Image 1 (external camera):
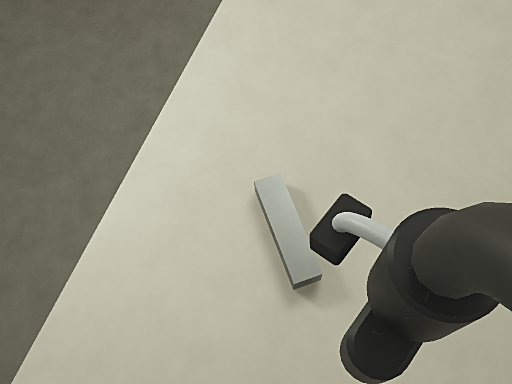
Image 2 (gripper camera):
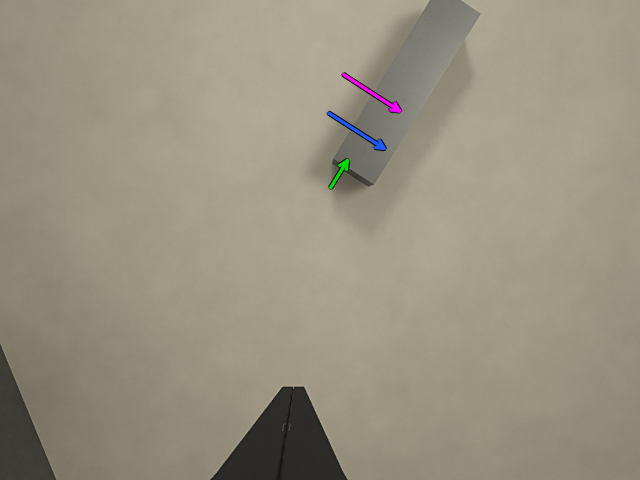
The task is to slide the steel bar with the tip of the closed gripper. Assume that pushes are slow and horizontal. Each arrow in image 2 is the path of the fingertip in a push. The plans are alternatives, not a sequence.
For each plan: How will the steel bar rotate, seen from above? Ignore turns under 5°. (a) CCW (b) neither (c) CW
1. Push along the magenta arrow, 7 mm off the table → a
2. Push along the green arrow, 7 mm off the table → b
